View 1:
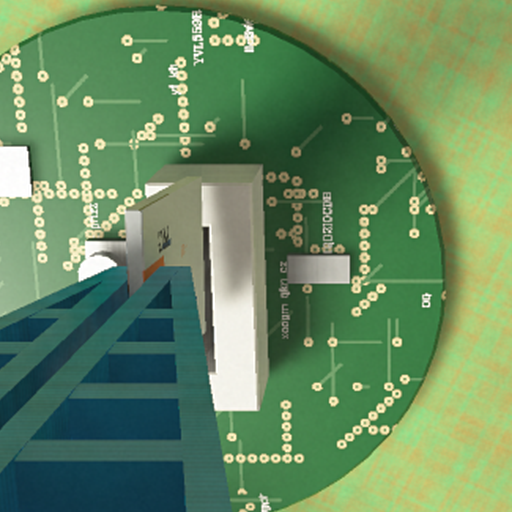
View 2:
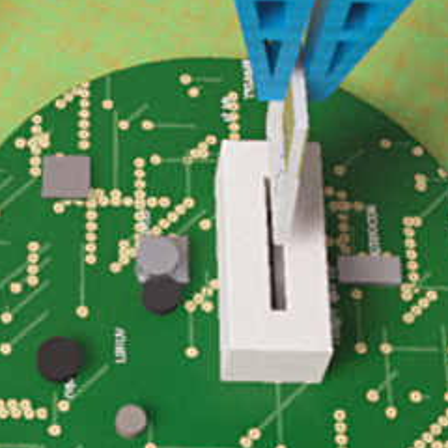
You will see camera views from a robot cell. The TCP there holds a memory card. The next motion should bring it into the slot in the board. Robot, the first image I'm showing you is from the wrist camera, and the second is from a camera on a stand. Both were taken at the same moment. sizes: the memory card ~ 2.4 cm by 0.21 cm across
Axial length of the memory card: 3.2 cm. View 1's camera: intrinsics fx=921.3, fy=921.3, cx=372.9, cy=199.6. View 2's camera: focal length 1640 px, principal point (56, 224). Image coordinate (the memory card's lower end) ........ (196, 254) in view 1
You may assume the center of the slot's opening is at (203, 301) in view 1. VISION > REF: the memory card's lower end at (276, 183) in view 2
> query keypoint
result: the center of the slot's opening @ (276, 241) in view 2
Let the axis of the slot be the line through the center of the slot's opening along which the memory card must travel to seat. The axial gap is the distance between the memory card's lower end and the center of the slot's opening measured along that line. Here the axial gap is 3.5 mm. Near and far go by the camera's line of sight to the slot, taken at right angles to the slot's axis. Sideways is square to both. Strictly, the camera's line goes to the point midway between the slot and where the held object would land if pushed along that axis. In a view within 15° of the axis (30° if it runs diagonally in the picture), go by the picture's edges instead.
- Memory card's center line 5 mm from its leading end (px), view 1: (189, 261)
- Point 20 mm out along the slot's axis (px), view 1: (177, 352)
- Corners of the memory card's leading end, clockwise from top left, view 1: (187, 176), (201, 176), (205, 331), (192, 330)
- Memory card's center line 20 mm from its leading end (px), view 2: (288, 110)
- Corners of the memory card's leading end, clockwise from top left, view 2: (266, 124), (279, 124), (287, 245), (274, 245)
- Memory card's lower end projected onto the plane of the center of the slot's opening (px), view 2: (273, 193)
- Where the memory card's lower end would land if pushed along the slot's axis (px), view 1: (201, 247)
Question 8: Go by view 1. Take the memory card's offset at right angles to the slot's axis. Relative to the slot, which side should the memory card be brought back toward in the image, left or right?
Right
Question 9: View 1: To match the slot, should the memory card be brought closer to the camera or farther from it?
Farther
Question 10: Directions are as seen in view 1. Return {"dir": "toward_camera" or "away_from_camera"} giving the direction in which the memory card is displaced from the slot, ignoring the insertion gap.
{"dir": "toward_camera"}
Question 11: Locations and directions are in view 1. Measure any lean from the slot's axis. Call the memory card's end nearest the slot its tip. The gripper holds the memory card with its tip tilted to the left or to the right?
The tip is tilted to the right.
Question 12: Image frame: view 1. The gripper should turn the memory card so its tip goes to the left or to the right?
So the tip goes to the left.
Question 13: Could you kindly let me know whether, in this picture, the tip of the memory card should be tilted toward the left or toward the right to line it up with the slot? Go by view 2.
The tip should be tilted toward the left.
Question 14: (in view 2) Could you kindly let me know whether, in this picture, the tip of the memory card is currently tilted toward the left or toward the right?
The tip is tilted toward the right.
